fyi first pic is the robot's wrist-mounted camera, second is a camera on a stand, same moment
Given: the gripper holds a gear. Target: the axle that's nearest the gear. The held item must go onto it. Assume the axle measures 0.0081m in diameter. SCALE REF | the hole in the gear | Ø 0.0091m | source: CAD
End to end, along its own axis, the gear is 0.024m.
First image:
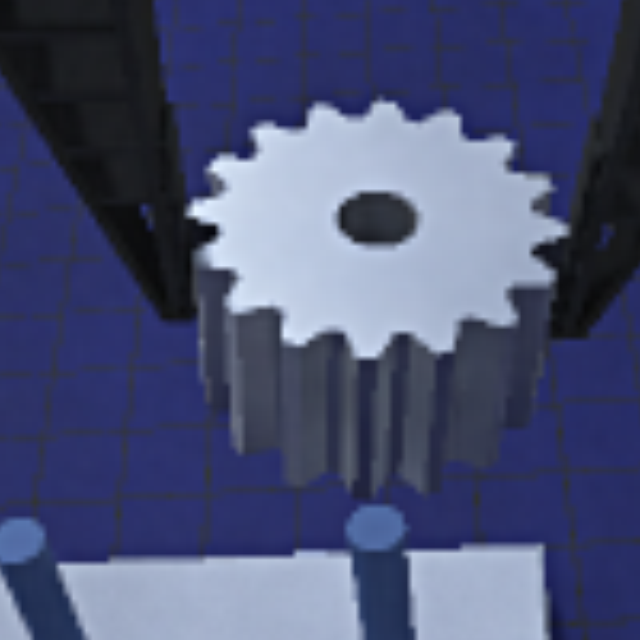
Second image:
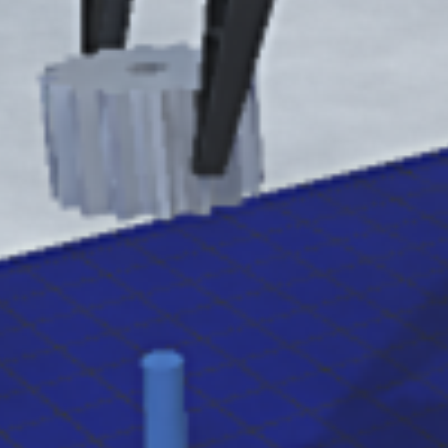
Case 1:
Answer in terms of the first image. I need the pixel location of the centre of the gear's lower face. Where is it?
(371, 363)
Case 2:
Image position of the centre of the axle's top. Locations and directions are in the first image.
(375, 527)
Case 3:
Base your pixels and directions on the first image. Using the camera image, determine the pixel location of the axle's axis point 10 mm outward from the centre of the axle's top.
(370, 483)
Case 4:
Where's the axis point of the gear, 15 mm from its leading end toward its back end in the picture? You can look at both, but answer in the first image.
(375, 275)
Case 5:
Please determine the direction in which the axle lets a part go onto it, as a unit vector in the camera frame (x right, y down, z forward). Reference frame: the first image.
[0.07, 0.62, 0.78]
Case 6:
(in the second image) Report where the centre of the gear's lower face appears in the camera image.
(158, 188)
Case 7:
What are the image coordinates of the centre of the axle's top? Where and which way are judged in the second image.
(162, 360)
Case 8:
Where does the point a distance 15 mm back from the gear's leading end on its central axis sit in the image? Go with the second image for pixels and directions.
(151, 113)
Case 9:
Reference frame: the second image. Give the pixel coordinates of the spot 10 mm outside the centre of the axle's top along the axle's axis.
(160, 315)
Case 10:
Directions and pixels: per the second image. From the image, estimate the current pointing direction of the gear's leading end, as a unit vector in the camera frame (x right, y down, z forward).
[0.03, 0.91, 0.41]
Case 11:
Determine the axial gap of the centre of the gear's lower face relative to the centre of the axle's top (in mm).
35.8 mm
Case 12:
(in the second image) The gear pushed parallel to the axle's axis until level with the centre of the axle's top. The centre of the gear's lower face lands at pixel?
(165, 354)
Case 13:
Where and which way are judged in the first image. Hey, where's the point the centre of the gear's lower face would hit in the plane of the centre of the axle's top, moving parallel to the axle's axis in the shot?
(389, 538)
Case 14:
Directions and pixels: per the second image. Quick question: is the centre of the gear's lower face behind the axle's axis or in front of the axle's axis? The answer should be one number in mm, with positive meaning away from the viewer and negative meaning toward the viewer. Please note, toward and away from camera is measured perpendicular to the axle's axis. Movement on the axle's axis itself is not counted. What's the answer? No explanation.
2.6
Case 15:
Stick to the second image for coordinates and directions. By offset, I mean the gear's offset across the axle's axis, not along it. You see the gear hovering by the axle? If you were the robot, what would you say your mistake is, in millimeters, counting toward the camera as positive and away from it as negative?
-2.6 mm
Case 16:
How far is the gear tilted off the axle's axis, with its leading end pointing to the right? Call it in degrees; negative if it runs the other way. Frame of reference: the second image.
2
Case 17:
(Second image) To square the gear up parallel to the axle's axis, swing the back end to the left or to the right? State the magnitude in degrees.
right, 2 degrees
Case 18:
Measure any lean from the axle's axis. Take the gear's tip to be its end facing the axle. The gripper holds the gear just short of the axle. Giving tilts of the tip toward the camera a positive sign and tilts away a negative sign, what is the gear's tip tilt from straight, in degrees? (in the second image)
+5°
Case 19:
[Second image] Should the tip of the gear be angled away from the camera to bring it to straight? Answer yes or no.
yes
